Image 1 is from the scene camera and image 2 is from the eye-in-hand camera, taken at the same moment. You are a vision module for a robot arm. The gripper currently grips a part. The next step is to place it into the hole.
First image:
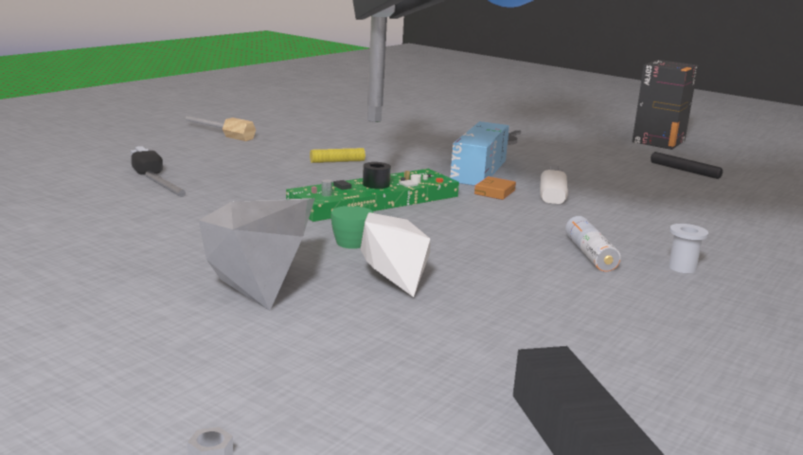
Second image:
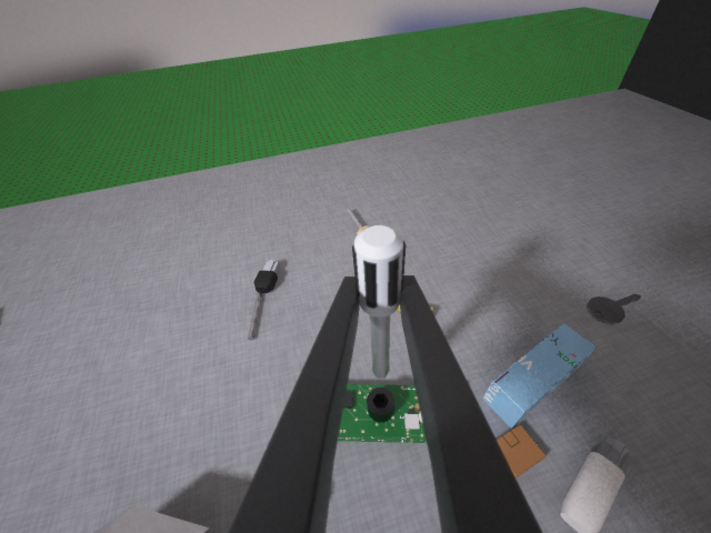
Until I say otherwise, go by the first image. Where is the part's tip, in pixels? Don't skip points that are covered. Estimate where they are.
(374,120)

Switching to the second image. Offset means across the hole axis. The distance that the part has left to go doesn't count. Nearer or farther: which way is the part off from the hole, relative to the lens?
Farther

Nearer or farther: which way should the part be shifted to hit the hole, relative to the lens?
Nearer

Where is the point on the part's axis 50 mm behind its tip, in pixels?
(379,323)

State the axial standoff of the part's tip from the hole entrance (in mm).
27.6 mm

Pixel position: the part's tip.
(380,371)

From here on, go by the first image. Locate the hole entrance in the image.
(377,165)

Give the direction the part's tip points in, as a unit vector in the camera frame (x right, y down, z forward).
[-0.06, 0.94, 0.34]

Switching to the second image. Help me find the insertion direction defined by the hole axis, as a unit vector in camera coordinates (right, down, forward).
[0.06, 0.70, 0.72]

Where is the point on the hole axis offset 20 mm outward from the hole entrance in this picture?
(380,387)

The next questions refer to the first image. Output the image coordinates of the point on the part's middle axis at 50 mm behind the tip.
(378,40)

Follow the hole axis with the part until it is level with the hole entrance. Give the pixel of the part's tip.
(372,163)

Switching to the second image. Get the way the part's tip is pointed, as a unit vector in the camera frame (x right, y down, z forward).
[0.06, 0.70, 0.72]

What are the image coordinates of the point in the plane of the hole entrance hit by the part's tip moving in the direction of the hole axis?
(381,391)

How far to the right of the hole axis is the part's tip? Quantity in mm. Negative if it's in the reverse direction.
0.4

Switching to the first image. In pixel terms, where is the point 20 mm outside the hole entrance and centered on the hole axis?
(378,134)

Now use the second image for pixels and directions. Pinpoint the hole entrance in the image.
(380,400)

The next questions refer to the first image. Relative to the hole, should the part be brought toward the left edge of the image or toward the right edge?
It should be brought toward the right edge.
